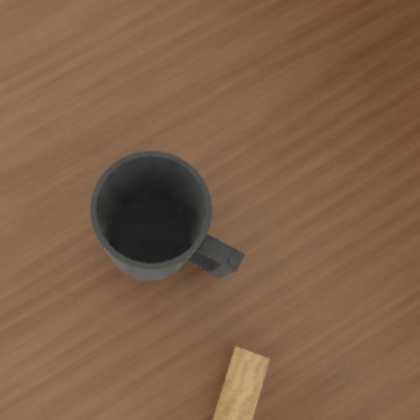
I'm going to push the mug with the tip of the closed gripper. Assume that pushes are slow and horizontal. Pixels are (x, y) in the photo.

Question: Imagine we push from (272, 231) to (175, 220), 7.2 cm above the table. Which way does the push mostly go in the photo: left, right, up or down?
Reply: left

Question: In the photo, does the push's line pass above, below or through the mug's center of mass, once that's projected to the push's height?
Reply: Through it

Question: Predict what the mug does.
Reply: It slides along with almost no turn.
